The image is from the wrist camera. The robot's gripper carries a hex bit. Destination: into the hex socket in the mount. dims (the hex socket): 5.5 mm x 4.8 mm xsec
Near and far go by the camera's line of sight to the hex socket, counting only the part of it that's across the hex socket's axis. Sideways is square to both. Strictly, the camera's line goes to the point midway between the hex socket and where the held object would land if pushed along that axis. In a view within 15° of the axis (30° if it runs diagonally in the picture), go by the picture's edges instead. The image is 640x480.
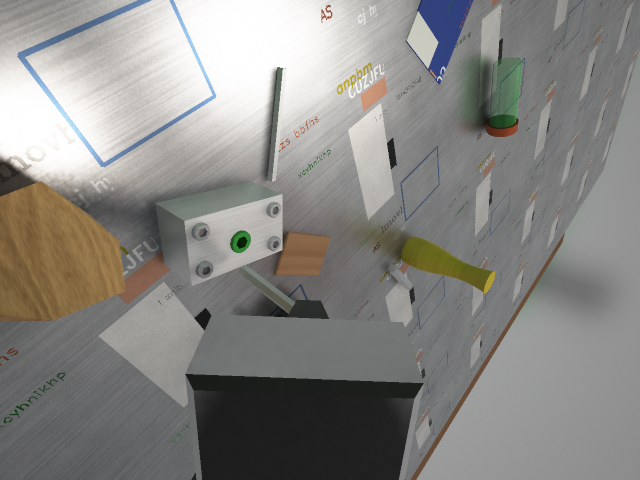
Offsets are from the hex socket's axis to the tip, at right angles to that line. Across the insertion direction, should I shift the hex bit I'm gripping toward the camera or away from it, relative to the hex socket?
I should shift it away from the camera.
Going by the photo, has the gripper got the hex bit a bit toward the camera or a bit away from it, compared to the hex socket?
A bit toward the camera, 1.0 mm.
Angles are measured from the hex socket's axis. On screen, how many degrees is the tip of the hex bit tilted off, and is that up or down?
3.5°, up
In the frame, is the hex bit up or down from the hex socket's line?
It's down from the line in the frame.
